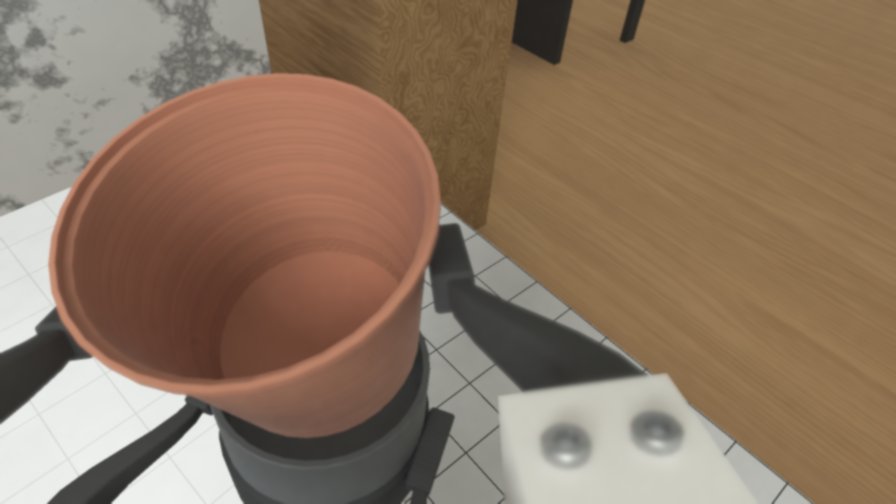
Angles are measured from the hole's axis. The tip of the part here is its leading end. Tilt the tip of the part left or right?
Left
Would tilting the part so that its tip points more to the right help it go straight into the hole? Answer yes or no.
no
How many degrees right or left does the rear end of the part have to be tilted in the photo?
10° right.
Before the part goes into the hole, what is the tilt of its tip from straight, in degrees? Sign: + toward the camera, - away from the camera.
-12°
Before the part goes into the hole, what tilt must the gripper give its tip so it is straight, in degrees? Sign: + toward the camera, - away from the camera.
+12°
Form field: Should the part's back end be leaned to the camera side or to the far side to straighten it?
The back end should be leaned 12° to the far side.
